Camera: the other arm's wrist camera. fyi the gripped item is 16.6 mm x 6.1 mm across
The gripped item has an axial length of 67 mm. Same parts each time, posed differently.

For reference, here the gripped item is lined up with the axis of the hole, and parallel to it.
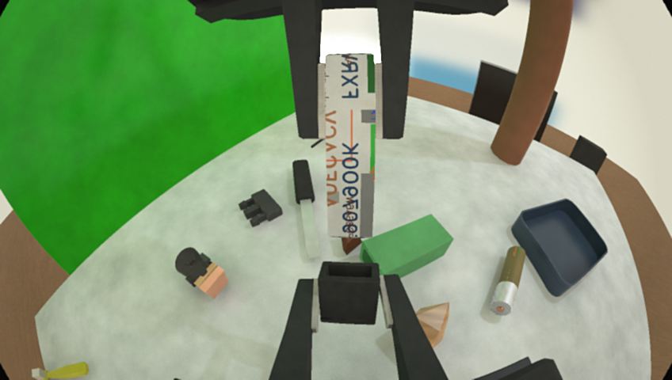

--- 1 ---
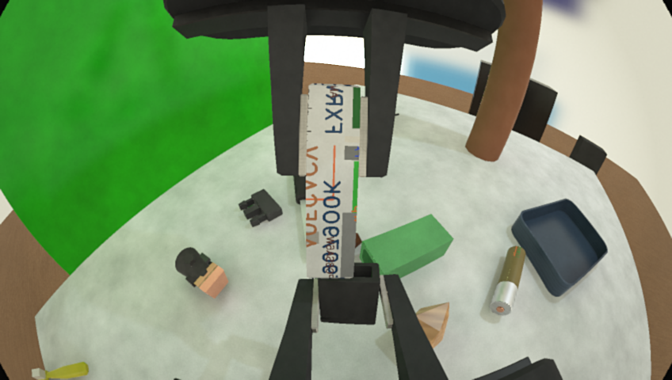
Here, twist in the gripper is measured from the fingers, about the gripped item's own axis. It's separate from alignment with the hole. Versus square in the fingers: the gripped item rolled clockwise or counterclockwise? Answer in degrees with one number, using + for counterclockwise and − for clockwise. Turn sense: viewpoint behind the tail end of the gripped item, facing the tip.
0.0
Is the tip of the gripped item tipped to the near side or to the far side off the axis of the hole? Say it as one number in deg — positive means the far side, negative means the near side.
-6.5
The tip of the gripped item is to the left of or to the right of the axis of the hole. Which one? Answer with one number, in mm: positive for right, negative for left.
-7.8
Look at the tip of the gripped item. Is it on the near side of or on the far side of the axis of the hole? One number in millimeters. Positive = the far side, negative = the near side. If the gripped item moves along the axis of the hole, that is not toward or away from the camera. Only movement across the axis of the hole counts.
-10.3
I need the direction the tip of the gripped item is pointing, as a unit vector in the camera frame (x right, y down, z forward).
[-0.03, 0.99, 0.15]

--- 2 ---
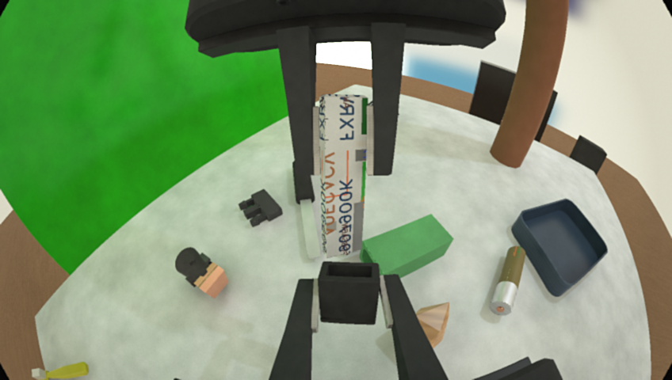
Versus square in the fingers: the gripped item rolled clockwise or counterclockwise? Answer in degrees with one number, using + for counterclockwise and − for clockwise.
27.4
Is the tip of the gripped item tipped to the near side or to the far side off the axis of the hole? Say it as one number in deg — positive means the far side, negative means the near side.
5.9
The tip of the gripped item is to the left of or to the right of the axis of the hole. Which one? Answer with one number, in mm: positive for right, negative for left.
-3.5
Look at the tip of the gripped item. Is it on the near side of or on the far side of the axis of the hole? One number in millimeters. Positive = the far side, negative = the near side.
11.0
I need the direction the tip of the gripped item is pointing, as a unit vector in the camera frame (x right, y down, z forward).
[0.00, 0.93, 0.36]

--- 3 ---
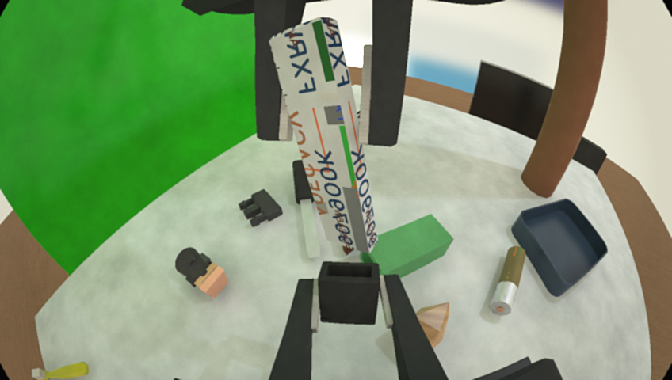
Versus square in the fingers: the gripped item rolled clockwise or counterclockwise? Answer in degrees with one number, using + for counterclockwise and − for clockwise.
-19.4
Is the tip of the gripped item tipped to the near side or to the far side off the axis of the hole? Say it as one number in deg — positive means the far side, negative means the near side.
16.2
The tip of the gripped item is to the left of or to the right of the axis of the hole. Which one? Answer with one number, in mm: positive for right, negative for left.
0.8
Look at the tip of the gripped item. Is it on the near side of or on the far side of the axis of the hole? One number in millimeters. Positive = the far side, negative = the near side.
-10.7
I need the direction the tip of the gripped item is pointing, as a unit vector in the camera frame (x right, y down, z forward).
[0.21, 0.84, 0.50]

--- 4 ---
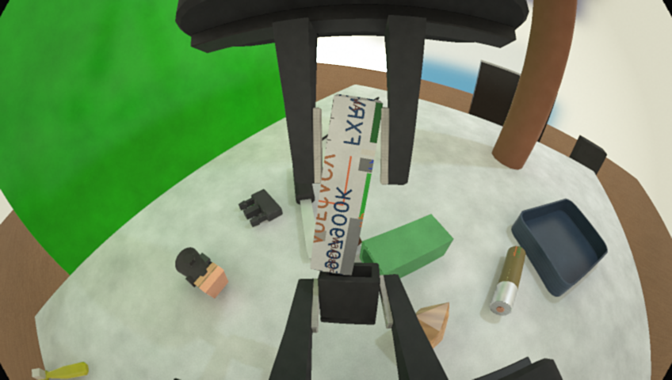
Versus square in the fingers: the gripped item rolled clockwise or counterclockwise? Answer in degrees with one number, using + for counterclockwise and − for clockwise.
2.2
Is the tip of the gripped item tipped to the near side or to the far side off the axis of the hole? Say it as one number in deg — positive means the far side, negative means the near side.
-1.4
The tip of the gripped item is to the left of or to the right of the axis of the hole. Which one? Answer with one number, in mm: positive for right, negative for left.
-7.7
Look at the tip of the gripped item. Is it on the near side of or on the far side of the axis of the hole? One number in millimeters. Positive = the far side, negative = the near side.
-1.6
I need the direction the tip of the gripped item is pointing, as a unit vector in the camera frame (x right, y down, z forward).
[-0.15, 0.96, 0.24]

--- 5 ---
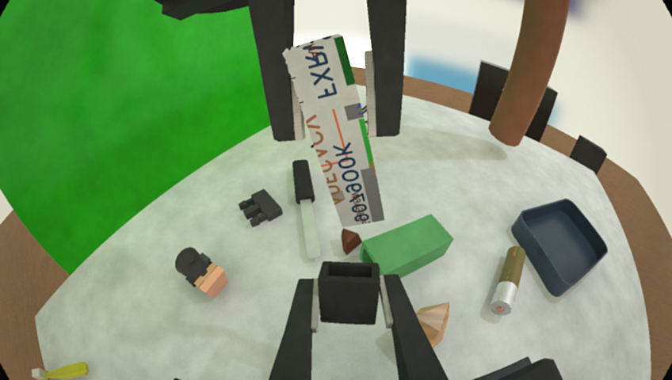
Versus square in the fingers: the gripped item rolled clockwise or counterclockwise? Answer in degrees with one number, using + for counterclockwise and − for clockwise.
1.7
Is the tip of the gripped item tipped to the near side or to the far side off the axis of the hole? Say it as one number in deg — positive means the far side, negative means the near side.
21.6
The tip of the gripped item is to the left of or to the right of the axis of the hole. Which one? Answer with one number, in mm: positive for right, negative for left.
5.0
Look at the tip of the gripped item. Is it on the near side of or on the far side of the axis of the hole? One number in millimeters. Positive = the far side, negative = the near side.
4.6
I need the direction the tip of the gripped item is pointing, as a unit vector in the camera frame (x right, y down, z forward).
[0.26, 0.79, 0.56]

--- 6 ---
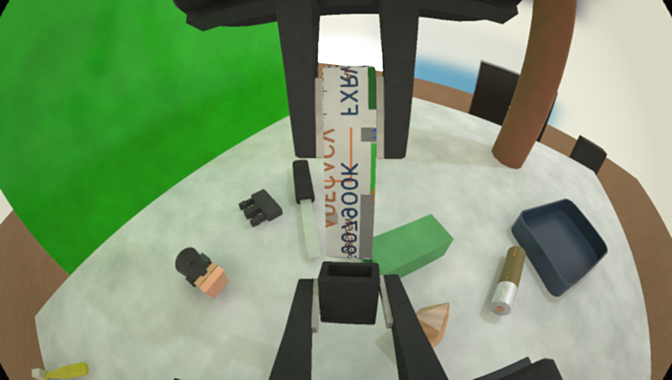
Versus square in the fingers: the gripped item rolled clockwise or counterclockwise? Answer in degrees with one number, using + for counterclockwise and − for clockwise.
-1.3
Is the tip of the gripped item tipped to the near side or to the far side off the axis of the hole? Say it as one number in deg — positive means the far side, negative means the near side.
0.0
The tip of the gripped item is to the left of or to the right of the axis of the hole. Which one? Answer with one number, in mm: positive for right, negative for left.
-0.2
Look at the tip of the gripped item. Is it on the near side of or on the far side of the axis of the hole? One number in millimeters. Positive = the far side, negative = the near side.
-5.0
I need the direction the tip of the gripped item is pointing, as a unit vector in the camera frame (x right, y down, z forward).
[0.01, 0.97, 0.26]

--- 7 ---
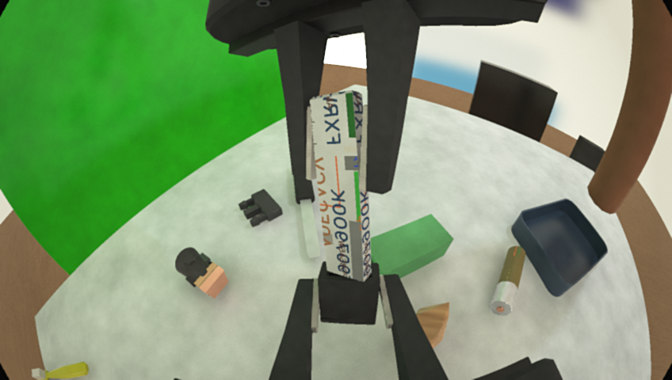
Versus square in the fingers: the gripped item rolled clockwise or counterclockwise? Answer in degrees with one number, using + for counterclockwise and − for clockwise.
0.2
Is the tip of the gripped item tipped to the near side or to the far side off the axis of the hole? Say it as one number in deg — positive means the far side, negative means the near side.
-0.4
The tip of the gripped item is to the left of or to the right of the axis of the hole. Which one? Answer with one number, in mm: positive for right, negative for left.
-0.3
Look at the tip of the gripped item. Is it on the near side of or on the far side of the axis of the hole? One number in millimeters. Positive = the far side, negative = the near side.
-4.8
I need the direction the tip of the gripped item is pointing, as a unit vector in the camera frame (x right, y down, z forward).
[0.08, 0.97, 0.25]
